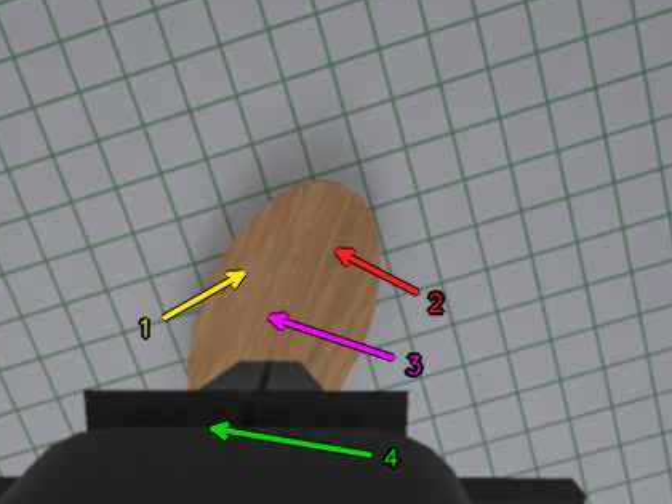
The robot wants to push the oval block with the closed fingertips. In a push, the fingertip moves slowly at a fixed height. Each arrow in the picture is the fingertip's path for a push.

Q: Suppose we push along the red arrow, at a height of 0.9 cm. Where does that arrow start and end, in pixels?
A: From [416, 292] to [338, 251]

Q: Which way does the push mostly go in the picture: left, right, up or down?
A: left

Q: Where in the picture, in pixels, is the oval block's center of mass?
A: [282, 321]

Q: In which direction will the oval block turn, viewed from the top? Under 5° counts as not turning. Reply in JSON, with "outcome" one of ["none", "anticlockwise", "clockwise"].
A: {"outcome": "anticlockwise"}
